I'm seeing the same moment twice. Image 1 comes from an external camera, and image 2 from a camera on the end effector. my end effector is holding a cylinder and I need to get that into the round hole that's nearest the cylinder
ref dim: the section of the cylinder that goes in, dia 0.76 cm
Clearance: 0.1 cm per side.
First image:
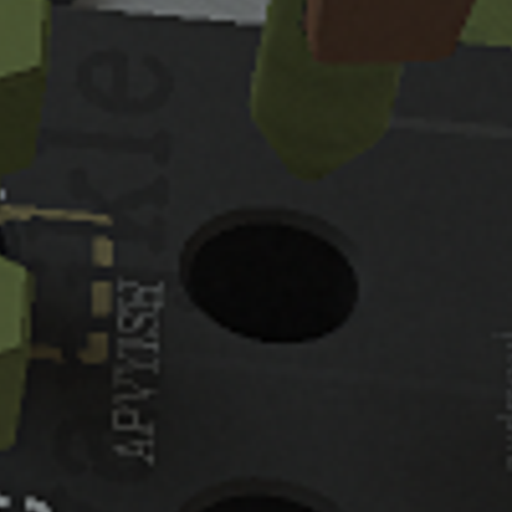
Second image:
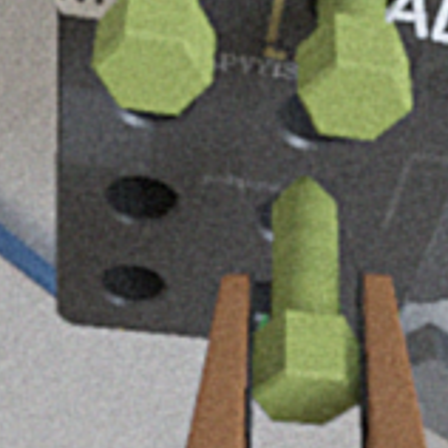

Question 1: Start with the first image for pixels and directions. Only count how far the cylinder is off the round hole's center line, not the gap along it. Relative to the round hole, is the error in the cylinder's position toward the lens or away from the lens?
Toward the lens
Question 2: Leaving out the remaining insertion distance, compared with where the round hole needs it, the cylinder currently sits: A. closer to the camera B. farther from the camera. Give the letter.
A
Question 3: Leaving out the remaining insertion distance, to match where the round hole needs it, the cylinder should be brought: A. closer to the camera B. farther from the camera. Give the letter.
B
